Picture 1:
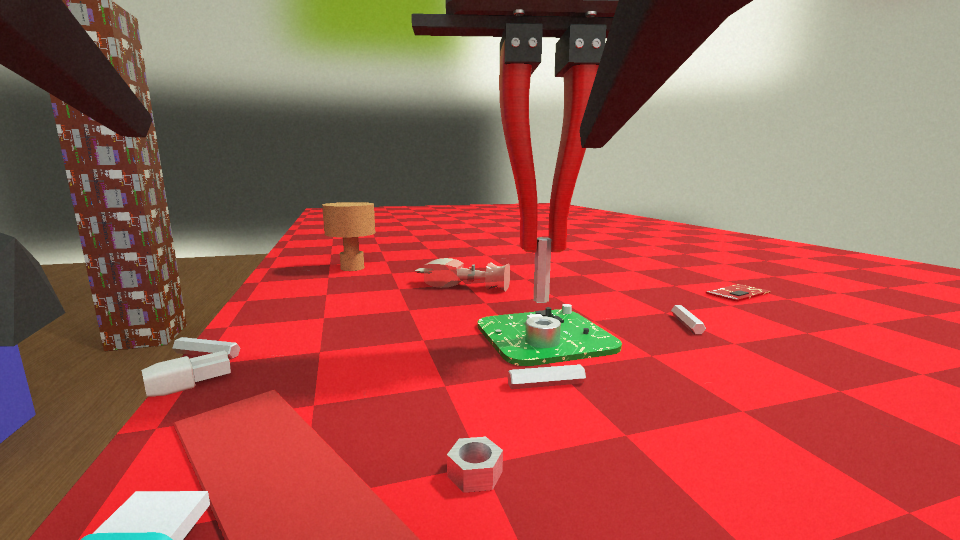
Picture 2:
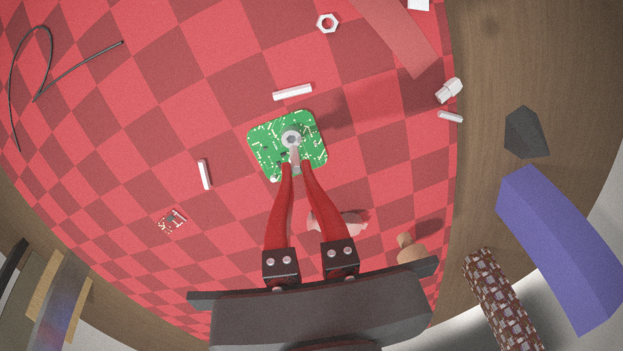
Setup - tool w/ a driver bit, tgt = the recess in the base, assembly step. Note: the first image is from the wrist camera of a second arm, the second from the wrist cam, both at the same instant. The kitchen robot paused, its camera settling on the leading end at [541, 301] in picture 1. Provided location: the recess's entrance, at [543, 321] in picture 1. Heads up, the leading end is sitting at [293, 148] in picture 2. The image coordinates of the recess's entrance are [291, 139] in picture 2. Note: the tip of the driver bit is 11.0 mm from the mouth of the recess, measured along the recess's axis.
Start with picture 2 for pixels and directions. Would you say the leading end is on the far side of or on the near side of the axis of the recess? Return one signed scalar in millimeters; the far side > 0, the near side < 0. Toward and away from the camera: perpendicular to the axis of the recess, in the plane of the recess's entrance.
3.6
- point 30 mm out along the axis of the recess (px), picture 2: [293, 155]
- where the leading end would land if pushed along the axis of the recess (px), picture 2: [292, 142]

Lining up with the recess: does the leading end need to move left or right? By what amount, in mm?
left, 1.0 mm

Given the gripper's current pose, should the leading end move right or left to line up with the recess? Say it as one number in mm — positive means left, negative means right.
1.0

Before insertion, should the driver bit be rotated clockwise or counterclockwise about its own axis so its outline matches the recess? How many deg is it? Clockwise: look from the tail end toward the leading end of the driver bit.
Can't tell exactly from this view: probably between 18° clockwise and 11° counterclockwise. A closer look or another angle would help.
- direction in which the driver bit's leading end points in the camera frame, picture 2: [-0.12, -0.58, 0.81]
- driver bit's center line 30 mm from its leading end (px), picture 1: [543, 249]
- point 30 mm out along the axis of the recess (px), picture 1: [545, 269]
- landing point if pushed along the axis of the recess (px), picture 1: [540, 319]
